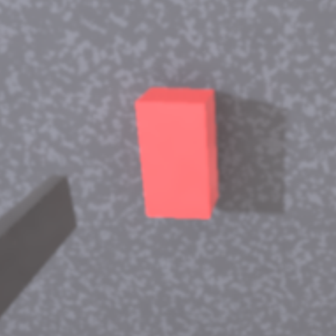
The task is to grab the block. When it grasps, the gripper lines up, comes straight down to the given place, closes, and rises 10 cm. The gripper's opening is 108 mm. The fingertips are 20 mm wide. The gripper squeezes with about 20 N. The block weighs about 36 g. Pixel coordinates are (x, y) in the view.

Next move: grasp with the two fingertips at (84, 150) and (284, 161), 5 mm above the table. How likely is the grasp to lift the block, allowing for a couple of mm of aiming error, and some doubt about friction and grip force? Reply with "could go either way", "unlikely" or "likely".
likely
